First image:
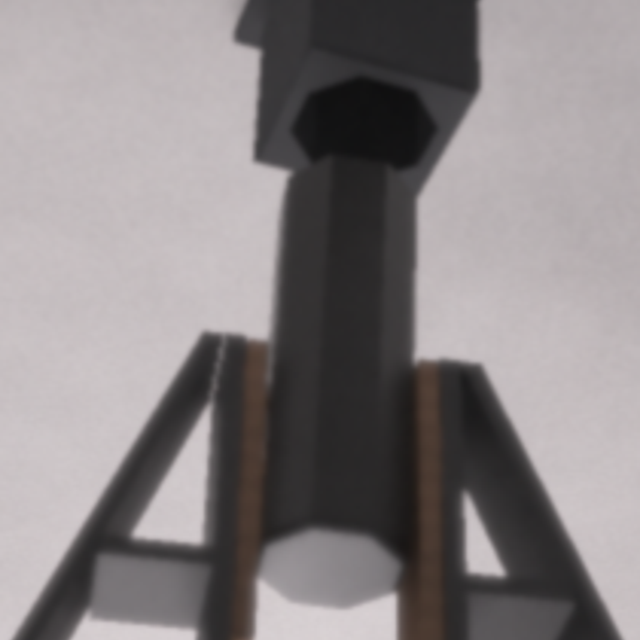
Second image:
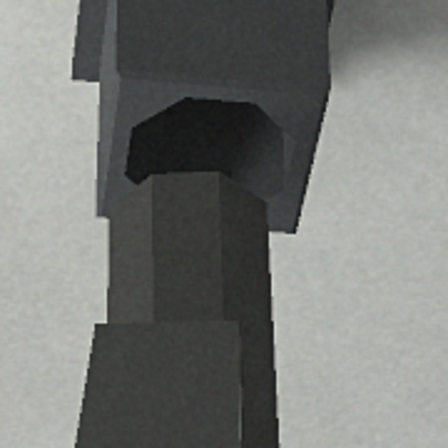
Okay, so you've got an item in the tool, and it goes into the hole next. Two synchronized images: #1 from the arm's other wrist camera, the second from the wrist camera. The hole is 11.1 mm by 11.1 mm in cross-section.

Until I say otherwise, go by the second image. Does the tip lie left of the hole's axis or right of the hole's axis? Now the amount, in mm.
Left, 1 mm

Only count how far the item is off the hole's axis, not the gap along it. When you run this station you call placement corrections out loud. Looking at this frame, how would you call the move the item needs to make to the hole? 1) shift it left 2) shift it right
2

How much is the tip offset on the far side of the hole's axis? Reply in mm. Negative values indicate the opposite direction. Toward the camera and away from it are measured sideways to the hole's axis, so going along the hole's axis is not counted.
-1
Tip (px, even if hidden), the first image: [348, 200]
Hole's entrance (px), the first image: [364, 129]
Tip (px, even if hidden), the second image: [189, 221]
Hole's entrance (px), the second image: [209, 158]
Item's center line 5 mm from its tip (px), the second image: [190, 277]
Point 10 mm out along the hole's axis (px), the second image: [210, 268]
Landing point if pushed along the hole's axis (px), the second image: [189, 150]
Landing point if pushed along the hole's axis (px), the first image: [349, 140]

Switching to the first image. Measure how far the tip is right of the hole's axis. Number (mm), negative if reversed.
-1

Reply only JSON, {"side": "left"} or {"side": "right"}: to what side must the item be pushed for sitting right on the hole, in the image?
{"side": "right"}

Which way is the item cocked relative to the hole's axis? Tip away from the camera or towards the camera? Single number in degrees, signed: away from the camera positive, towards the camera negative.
1
